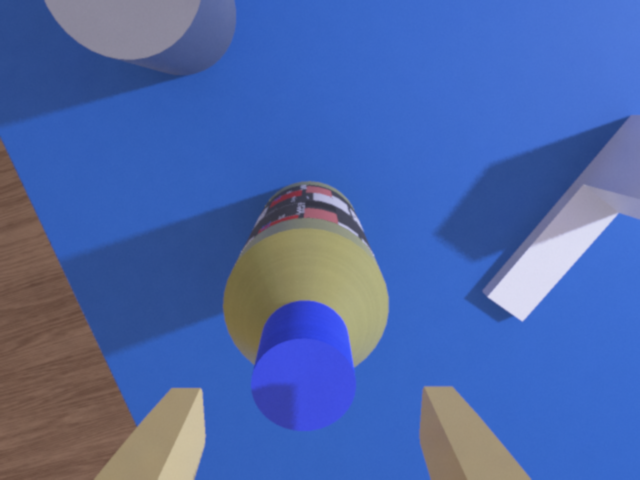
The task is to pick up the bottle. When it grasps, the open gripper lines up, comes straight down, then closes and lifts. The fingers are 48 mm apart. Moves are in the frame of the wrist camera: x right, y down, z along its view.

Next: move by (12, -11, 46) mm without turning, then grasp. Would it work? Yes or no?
No

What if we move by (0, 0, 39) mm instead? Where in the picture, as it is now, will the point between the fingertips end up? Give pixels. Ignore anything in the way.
(314, 364)

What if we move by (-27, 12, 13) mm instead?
(203, 440)

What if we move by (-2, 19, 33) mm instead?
(306, 437)

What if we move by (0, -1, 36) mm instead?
(314, 364)

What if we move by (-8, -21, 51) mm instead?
(290, 291)

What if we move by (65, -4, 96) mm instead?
(468, 318)

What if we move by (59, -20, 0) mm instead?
(580, 321)

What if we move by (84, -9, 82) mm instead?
(527, 312)
